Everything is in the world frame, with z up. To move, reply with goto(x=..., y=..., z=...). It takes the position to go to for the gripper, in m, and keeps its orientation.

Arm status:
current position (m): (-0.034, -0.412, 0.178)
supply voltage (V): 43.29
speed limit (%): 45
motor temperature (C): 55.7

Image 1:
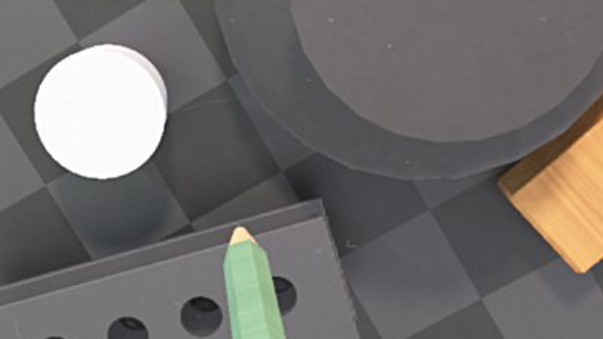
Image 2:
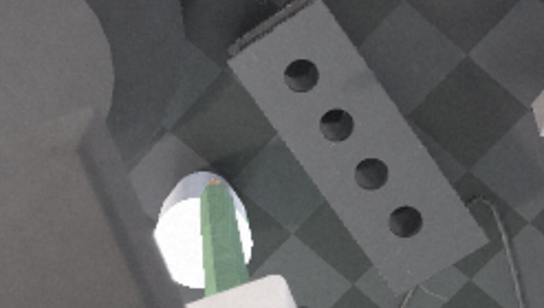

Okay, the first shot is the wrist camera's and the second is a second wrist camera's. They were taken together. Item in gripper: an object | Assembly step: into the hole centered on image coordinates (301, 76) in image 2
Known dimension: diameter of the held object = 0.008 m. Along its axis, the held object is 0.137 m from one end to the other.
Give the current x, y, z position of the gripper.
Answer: (-0.034, -0.412, 0.178)
